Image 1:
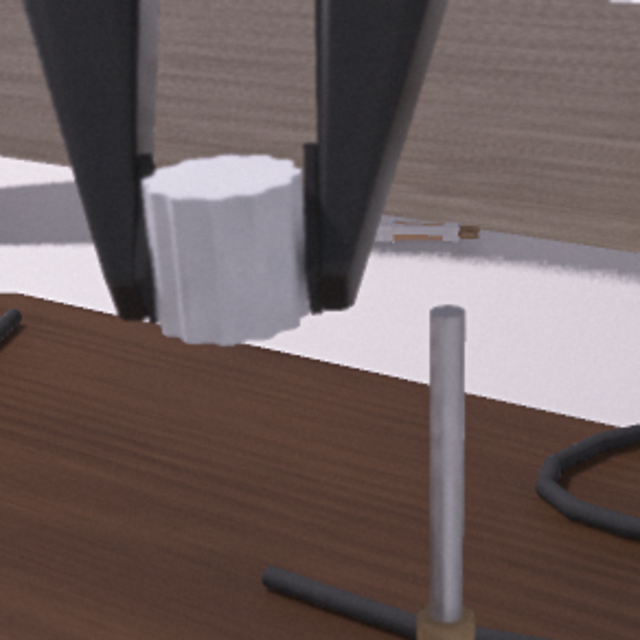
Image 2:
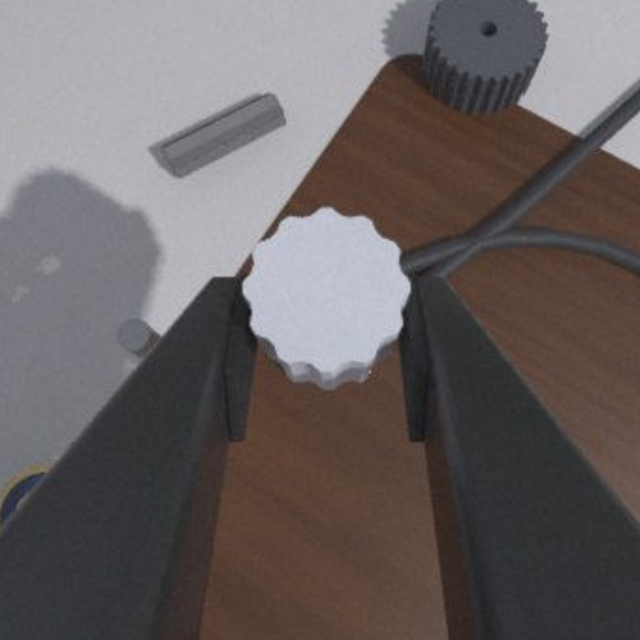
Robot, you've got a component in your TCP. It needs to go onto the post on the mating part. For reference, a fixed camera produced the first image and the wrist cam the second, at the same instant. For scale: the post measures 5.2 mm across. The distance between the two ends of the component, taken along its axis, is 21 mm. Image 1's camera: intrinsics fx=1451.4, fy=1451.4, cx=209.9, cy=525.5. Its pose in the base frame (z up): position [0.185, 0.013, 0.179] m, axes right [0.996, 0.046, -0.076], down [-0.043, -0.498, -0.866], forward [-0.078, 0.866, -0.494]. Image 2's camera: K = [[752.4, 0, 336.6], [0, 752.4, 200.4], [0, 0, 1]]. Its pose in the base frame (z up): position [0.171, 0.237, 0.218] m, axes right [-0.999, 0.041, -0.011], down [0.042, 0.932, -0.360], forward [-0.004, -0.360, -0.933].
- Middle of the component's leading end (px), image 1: [233, 317]
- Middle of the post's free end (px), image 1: [447, 311]
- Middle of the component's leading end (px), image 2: [328, 318]
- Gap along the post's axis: 1 mm
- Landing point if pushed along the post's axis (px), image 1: [233, 325]
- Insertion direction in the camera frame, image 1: [0.08, 0.87, 0.49]
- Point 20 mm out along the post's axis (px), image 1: [447, 175]
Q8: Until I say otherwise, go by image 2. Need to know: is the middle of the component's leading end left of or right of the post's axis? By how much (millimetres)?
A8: 31 mm right
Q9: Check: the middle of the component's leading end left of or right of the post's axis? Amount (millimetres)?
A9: 31 mm right
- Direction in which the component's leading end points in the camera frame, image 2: [0.00, 0.35, 0.94]
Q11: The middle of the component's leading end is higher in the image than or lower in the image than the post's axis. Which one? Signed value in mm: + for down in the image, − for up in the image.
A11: -2
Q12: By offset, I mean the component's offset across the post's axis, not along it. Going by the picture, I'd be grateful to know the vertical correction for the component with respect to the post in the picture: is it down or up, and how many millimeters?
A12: Down, 2 mm
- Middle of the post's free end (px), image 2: [133, 334]
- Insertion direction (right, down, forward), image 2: [0.01, 0.36, 0.93]
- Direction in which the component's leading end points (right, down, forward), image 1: [0.09, 0.87, 0.48]
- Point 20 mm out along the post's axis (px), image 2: [93, 305]
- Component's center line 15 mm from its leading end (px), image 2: [326, 296]
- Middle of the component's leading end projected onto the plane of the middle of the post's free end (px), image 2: [328, 320]
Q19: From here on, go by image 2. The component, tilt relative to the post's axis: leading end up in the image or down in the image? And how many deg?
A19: 1° up
